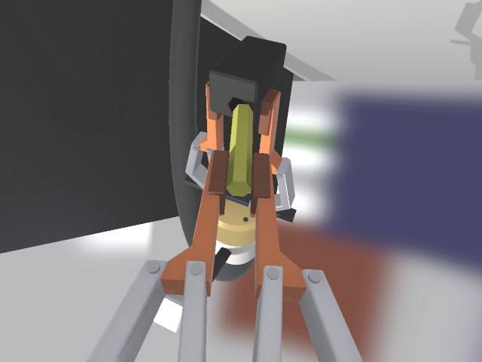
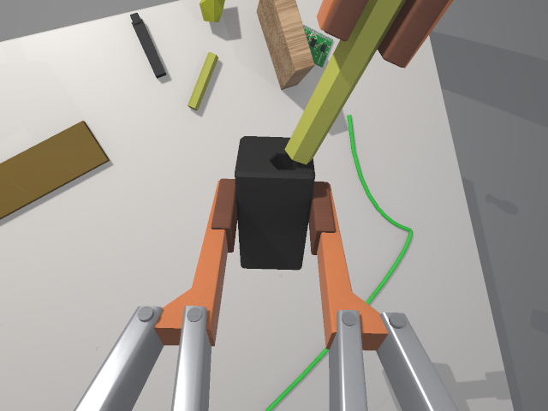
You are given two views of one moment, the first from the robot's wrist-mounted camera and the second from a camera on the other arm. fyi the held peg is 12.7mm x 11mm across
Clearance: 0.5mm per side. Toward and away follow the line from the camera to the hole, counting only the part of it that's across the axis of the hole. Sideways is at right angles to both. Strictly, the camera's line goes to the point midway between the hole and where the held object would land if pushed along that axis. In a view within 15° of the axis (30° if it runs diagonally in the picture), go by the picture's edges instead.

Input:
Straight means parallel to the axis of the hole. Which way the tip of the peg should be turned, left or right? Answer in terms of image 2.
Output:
It should be turned to the right.
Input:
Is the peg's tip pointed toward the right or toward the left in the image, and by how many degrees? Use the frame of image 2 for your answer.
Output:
Toward the left, 20°
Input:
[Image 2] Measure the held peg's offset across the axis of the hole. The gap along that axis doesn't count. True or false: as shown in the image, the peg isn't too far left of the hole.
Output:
True
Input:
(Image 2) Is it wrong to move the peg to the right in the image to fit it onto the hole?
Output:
Yes
